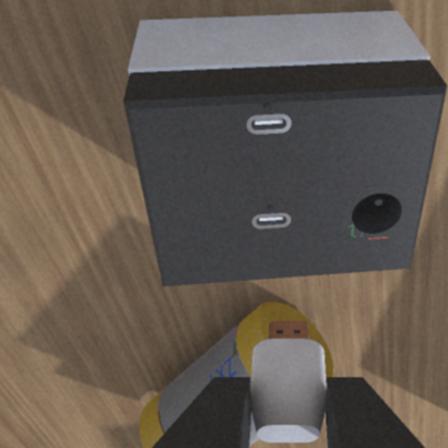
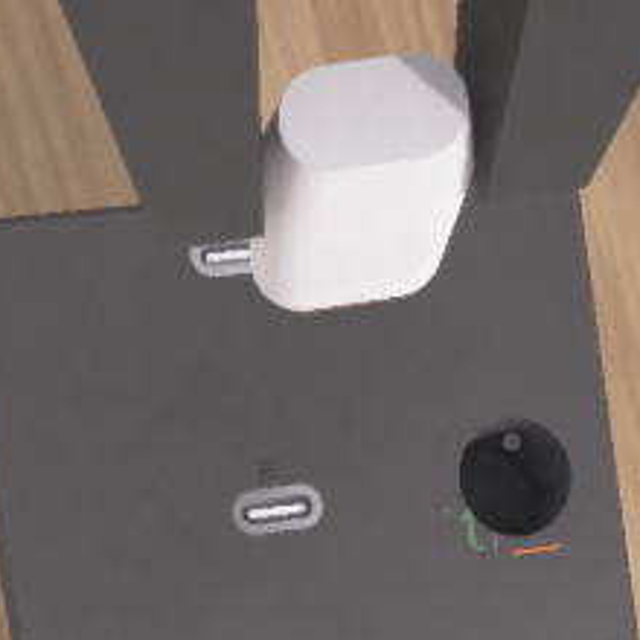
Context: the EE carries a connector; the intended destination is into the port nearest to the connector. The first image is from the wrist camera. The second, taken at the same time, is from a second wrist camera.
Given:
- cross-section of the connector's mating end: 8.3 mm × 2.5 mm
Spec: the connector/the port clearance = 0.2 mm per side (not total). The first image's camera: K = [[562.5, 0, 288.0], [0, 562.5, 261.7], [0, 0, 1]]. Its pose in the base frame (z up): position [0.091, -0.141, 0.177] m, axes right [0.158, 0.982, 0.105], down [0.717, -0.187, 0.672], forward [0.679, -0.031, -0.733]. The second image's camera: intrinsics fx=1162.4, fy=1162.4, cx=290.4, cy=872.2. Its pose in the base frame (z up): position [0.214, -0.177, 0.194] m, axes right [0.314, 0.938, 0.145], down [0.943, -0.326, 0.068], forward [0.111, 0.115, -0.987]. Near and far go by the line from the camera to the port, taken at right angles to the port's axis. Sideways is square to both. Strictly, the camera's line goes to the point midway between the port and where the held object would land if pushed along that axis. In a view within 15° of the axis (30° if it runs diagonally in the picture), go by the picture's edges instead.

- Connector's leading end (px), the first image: [288, 323]
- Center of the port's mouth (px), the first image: [271, 220]
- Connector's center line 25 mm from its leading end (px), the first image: [288, 429]
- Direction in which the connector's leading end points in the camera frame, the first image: [0.00, -0.68, 0.74]
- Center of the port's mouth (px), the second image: [277, 509]
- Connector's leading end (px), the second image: [337, 292]
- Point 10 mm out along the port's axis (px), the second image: [289, 487]
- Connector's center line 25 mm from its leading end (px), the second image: [371, 121]
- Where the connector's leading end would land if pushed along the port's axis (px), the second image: [268, 450]
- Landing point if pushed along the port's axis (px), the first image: [271, 200]
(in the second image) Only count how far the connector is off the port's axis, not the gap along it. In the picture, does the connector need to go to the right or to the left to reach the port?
It needs to go to the right.
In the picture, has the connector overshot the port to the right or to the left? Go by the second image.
It has overshot to the left.
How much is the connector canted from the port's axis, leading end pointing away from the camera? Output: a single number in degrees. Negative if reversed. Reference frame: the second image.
4
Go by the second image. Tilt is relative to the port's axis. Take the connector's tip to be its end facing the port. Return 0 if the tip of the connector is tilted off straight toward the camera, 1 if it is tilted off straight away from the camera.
1
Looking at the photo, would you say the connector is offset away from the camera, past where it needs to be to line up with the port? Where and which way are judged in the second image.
Yes
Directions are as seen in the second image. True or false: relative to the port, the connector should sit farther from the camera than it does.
False
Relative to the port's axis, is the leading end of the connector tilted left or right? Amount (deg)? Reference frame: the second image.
Right, 5°
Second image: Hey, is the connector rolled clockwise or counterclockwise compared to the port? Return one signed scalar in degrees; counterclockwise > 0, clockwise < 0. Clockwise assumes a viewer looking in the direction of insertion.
0
